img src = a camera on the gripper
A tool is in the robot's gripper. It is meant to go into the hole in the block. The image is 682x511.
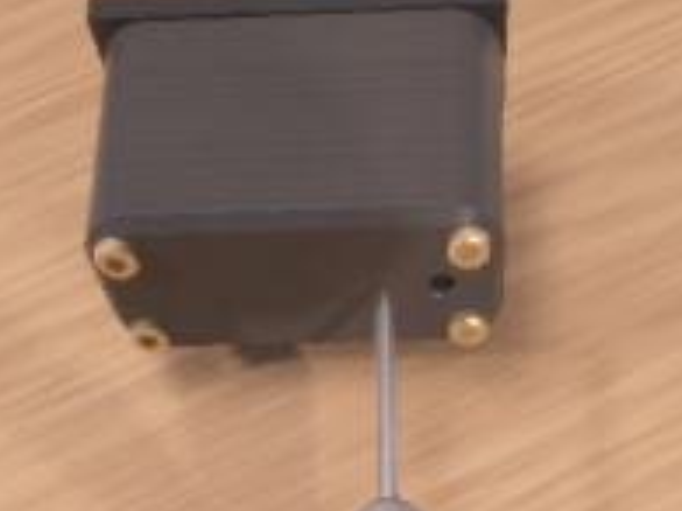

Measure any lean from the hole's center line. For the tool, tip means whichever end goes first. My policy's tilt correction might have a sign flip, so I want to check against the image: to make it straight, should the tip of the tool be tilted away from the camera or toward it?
The tip should be tilted away from the camera.

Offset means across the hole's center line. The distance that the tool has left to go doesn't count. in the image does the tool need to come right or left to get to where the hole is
right

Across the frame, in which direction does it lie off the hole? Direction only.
left

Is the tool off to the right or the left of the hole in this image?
The left

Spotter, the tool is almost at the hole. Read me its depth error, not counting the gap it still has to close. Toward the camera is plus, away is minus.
+2 mm

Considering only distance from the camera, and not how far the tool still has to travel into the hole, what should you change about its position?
Move it farther from the camera

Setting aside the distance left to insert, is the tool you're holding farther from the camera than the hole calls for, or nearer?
Nearer
